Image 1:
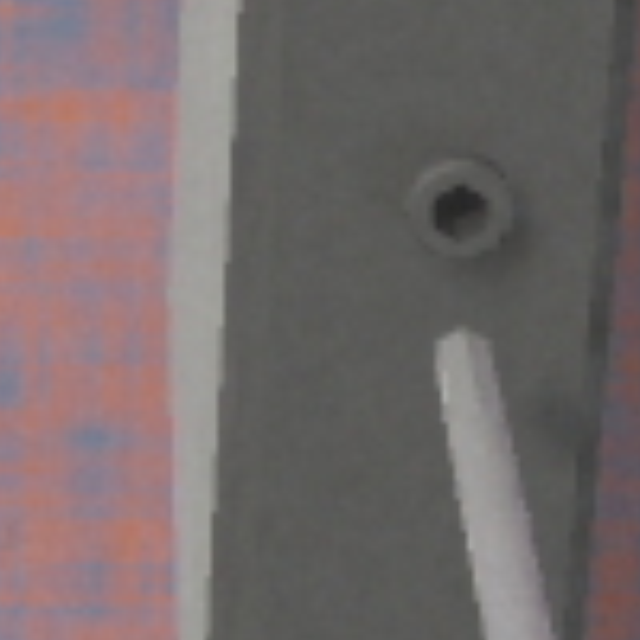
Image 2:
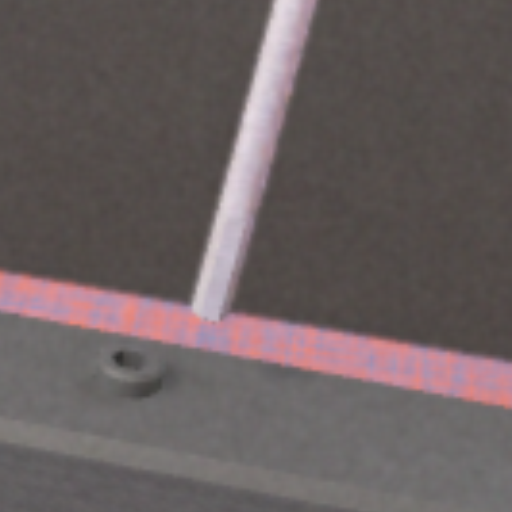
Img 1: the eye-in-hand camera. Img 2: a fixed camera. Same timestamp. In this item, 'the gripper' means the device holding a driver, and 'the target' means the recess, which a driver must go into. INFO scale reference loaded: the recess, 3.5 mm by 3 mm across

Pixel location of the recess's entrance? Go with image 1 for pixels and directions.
(460, 213)
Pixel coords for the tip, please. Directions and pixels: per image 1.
(461, 352)
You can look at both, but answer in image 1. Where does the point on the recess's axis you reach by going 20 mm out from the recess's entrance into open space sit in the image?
(489, 349)
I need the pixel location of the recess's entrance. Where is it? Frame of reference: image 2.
(131, 359)
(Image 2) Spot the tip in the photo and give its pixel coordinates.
(209, 314)
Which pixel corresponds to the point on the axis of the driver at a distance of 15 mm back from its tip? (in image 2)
(252, 158)
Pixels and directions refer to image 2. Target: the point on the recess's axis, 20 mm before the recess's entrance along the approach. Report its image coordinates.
(165, 153)
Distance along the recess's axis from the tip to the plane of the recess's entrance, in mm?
5.8 mm
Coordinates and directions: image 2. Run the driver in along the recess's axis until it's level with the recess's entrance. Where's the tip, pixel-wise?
(198, 372)
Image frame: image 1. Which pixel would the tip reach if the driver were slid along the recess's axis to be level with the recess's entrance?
(454, 313)
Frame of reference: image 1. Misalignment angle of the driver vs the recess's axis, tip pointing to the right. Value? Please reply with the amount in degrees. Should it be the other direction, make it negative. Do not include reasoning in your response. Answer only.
0
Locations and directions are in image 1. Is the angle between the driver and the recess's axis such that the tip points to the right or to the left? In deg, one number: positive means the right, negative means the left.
0
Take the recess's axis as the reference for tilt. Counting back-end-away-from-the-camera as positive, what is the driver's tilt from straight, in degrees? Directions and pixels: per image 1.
5 degrees
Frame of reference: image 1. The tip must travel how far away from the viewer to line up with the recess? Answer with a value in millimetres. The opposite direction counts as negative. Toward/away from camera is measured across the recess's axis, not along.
-5.6
